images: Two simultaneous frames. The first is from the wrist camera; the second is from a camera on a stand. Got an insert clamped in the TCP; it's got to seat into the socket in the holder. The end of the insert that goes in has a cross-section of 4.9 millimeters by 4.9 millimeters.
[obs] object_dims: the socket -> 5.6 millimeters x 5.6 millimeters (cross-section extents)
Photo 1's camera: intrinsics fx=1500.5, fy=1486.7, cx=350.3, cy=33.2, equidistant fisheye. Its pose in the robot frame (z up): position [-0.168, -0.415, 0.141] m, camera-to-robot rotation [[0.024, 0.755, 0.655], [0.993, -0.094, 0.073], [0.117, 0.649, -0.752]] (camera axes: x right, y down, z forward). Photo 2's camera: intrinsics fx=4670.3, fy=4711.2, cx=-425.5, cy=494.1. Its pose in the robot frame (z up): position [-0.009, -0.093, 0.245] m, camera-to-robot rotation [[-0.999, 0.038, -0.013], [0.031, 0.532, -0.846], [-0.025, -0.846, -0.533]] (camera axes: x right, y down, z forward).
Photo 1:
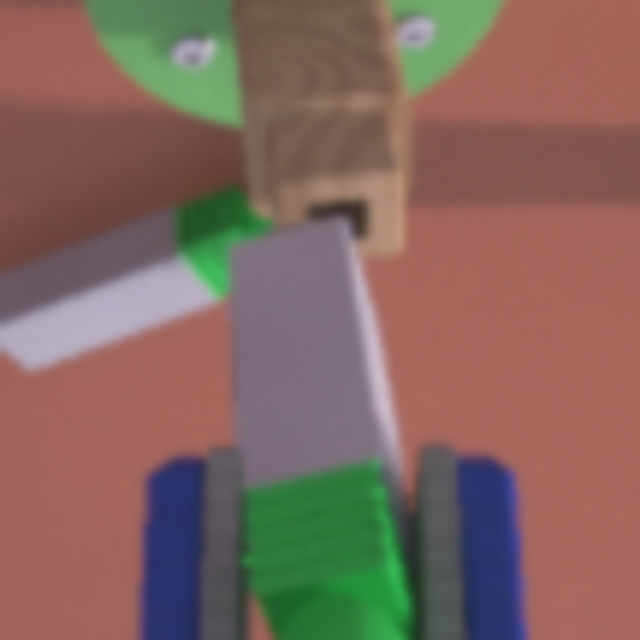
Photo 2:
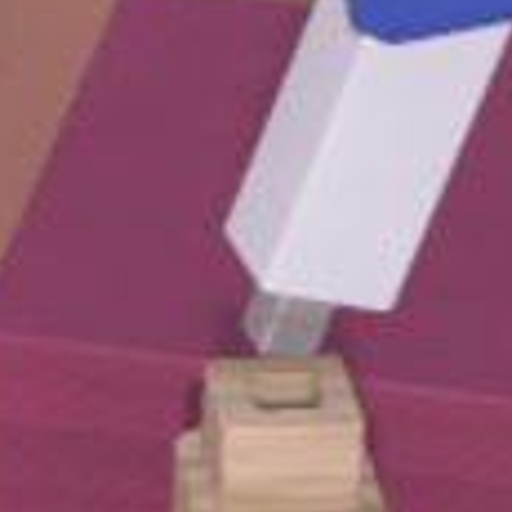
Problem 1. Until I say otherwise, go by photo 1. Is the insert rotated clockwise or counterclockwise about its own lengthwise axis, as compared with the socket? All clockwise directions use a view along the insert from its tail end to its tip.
Counterclockwise
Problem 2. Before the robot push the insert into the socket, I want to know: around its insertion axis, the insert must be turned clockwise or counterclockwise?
Clockwise
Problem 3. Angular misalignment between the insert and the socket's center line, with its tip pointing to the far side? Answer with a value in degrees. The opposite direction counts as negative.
18
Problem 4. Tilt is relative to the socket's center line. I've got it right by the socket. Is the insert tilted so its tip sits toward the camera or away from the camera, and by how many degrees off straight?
Tip away from the camera, 18°
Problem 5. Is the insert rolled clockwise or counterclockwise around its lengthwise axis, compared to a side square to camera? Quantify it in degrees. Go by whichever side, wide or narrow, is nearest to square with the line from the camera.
Hard to tell from this view: somewhere between 19° clockwise and 18° counterclockwise. A closer look or another angle would help.
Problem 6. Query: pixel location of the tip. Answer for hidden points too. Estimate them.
(298, 245)
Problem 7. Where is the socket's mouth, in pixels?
(338, 221)
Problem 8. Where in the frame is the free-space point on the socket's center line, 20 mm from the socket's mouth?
(367, 406)
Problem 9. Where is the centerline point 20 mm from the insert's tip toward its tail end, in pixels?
(313, 381)
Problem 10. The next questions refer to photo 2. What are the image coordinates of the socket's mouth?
(284, 391)
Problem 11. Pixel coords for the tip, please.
(276, 342)
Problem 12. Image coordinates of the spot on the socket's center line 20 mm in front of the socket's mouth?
(298, 166)
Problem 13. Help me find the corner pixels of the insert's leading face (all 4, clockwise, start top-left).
(239, 322), (293, 330), (313, 363), (259, 354)
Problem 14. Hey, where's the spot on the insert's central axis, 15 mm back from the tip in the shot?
(344, 179)
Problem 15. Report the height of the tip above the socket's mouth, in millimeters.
2
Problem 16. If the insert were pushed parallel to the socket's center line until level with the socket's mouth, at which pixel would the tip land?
(274, 366)
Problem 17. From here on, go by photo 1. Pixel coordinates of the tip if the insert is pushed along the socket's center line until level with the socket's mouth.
(295, 226)
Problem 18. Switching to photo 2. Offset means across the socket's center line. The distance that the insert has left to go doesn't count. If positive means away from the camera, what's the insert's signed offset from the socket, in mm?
+4 mm
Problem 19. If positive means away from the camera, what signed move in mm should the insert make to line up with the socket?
-4 mm
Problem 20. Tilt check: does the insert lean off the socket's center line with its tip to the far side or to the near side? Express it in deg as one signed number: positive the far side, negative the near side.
-4
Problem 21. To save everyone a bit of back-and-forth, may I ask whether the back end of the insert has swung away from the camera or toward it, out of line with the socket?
Away
